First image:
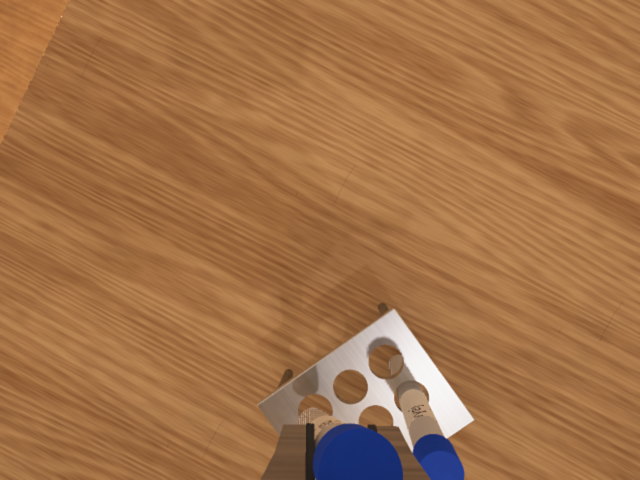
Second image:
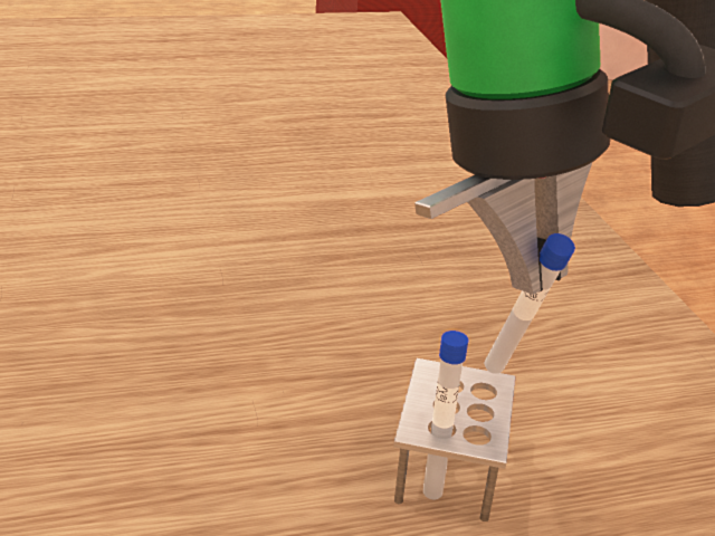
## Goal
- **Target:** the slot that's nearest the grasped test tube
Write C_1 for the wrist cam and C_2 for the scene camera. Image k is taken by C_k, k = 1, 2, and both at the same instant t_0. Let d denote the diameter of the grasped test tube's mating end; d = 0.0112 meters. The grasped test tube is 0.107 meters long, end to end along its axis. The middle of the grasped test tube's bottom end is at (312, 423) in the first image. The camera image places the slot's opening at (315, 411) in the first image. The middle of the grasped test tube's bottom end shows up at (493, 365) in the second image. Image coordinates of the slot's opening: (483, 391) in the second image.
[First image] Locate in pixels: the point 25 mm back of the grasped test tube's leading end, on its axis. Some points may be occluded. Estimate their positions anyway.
(317, 428)
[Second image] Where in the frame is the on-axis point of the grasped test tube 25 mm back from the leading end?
(507, 341)
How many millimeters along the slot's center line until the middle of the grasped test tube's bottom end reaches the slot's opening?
20.8 mm
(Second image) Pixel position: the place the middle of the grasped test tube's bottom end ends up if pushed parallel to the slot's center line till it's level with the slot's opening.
(488, 395)
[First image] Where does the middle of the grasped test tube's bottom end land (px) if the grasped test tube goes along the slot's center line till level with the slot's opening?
(316, 402)
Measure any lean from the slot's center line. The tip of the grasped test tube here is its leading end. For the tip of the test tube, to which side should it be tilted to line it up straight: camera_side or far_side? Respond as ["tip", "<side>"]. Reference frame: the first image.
["tip", "camera_side"]
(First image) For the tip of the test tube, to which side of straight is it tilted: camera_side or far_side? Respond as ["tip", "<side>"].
["tip", "far_side"]
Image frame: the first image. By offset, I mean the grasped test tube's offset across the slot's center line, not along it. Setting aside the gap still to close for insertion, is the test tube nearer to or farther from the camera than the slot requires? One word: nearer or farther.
nearer
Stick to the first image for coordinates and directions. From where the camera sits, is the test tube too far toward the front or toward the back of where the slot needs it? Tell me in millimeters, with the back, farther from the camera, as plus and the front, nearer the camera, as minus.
-4.0 mm
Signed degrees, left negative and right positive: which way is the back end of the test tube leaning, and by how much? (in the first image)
+5°
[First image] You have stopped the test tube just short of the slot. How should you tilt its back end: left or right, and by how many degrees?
Left, 5°
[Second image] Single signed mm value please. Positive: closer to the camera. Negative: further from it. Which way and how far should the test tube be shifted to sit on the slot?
-2.6
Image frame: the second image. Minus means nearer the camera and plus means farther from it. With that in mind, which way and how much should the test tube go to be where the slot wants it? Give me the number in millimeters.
+2.6 mm
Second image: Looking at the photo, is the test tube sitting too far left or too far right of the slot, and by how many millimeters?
Too far right, 3.1 mm
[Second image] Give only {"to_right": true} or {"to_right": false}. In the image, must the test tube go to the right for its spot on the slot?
{"to_right": false}
